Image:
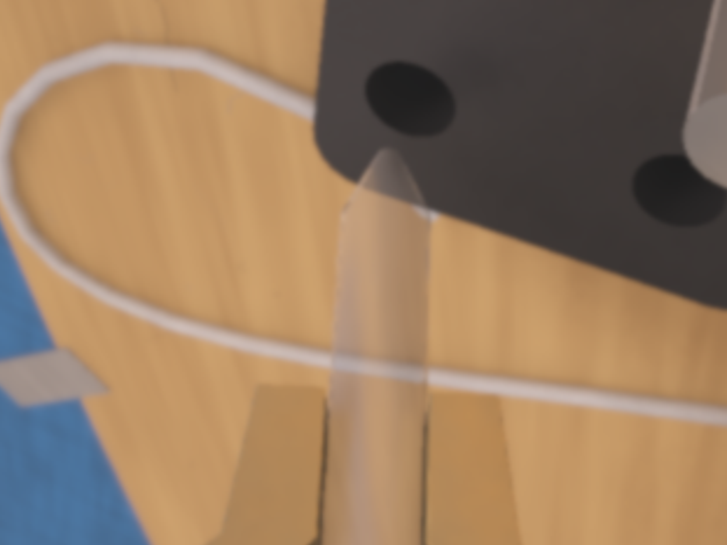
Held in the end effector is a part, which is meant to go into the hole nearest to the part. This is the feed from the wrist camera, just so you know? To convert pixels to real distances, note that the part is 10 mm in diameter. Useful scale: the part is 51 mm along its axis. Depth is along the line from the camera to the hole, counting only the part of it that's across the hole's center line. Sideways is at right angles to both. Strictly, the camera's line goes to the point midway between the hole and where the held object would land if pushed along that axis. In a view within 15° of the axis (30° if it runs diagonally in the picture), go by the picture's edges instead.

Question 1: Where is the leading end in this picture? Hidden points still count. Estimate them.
(389, 155)
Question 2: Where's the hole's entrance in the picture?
(409, 100)
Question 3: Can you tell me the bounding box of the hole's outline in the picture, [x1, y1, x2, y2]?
[364, 61, 455, 137]
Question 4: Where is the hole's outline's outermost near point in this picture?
(426, 68)
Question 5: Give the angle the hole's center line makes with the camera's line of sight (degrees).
43°
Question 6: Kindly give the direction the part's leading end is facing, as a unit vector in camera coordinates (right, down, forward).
[0.03, -0.86, 0.51]
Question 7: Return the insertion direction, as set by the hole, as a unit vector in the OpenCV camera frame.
[0.32, -0.73, 0.61]
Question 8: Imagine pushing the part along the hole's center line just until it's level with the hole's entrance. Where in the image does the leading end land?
(407, 119)
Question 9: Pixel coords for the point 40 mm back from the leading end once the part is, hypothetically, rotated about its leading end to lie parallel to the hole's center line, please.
(250, 428)
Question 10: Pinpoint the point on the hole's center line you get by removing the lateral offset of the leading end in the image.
(390, 135)
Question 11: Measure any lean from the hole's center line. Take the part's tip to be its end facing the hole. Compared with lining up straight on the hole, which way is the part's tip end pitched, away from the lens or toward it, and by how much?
Toward the lens, 3°
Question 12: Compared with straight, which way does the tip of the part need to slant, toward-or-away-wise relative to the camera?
Away from the camera
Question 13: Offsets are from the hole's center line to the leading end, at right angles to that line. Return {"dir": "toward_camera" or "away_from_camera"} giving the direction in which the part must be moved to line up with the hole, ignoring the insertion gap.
{"dir": "toward_camera"}
